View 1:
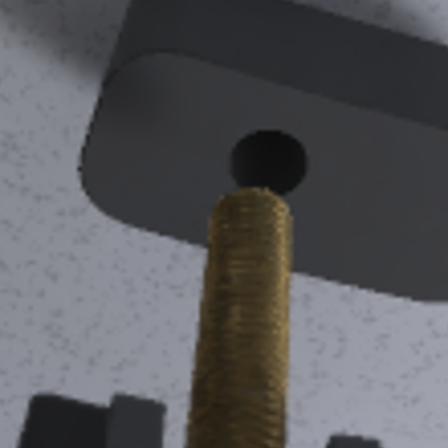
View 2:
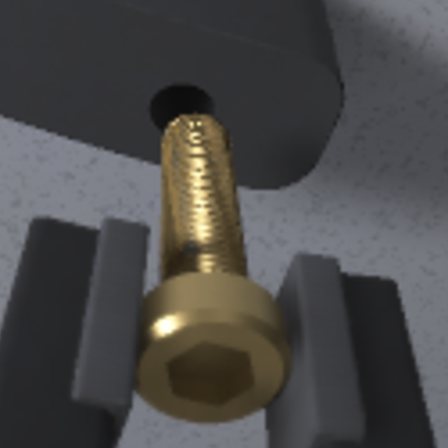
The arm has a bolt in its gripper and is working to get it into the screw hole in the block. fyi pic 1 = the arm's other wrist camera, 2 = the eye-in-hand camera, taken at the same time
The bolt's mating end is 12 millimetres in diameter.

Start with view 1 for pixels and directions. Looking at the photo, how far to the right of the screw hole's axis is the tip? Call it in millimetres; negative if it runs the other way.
-2.9

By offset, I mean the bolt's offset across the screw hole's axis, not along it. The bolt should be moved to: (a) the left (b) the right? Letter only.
b

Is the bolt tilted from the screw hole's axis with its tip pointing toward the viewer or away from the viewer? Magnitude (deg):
toward, 9°

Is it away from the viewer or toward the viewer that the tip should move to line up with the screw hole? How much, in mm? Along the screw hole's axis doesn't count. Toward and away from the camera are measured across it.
toward, 1.9 mm

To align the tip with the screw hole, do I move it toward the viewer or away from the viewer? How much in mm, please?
toward, 1.9 mm

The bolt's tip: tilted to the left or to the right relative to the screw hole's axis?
right
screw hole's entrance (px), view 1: (268, 164)
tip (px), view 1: (251, 216)
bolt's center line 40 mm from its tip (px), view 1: (237, 411)
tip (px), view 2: (196, 141)
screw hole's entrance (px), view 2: (182, 111)
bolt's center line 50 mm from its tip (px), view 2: (205, 294)
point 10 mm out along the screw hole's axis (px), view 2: (180, 139)
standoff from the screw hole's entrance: 13.7 mm
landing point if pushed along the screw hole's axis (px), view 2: (197, 102)
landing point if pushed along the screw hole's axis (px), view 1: (250, 175)
